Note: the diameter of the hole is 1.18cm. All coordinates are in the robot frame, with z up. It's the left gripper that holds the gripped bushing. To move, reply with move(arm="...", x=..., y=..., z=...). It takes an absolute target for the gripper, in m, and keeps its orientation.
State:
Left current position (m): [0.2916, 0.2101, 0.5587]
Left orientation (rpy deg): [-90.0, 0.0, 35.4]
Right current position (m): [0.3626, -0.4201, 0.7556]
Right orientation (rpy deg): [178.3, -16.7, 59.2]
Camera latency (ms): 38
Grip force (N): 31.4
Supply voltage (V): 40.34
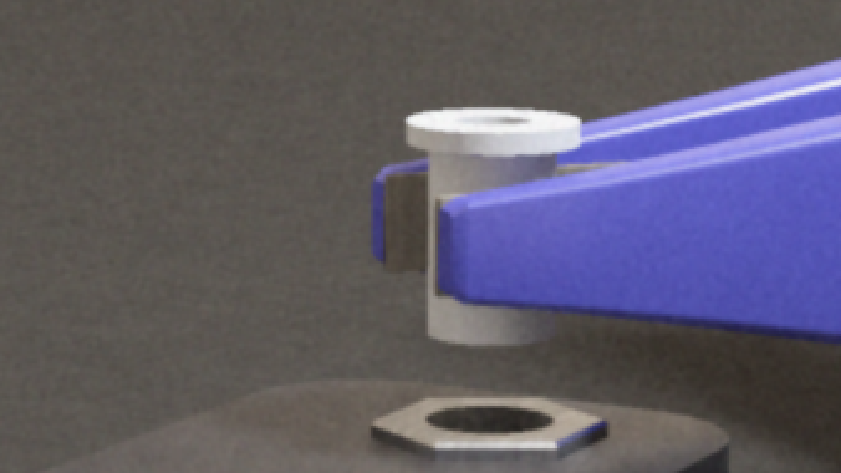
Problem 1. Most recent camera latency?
38 ms
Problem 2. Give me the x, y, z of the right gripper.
[0.3626, -0.4201, 0.7556]
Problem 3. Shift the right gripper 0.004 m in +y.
move(arm="right", x=0.3626, y=-0.4161, z=0.7556)
